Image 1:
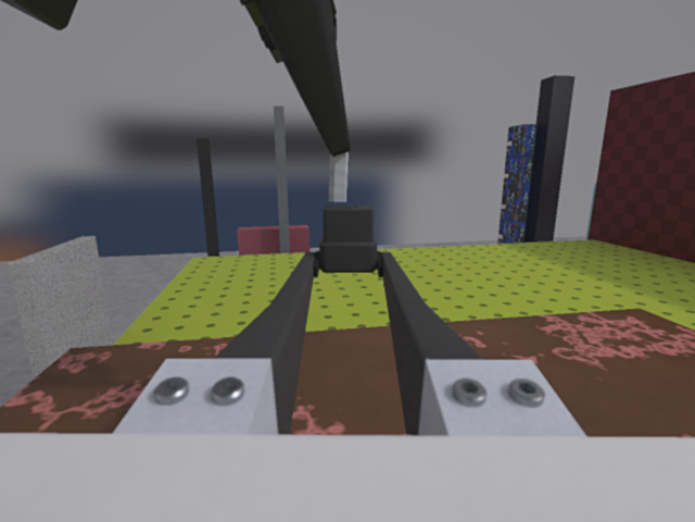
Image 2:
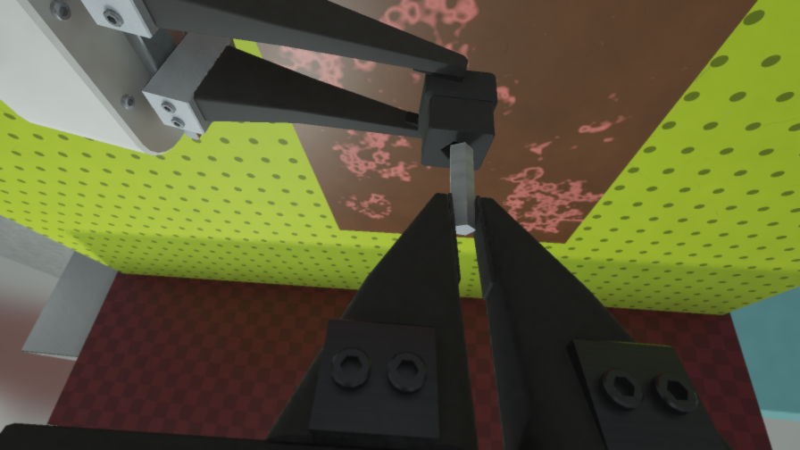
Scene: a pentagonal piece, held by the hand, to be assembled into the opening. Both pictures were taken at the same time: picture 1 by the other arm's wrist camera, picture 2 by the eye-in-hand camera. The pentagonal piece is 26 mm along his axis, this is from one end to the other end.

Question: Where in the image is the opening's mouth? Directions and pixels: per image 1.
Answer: [347, 207]

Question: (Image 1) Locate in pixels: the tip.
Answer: [337, 201]

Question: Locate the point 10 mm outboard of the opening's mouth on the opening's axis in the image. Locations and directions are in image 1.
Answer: [347, 181]

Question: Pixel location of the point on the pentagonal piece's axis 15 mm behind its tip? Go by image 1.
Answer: [339, 161]

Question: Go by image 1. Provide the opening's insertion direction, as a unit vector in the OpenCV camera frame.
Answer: [0.00, 0.98, 0.21]

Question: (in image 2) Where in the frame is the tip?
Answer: [460, 149]

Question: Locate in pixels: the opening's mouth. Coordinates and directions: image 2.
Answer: [455, 151]

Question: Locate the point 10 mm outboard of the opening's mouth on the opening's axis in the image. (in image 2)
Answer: [455, 178]

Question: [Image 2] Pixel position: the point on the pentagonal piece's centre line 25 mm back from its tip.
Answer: [462, 226]

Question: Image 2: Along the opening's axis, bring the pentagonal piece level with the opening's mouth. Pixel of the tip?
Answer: [460, 143]

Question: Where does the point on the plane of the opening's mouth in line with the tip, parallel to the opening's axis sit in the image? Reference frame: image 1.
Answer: [338, 207]

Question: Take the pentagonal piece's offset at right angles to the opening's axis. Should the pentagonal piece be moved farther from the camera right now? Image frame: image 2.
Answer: Yes

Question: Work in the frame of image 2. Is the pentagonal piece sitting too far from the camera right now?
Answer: No

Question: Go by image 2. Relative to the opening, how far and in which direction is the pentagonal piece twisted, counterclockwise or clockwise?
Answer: It's twisted 26° clockwise.

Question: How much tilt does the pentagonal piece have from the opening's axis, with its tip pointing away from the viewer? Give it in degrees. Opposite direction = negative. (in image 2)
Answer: -3

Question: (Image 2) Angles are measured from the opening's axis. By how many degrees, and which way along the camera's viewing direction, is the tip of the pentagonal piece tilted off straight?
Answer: 3° toward the camera

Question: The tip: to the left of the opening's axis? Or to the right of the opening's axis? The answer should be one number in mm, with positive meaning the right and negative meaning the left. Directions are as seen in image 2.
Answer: 1.4

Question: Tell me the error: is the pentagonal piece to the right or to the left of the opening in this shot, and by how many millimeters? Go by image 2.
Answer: To the right, 1.4 millimeters
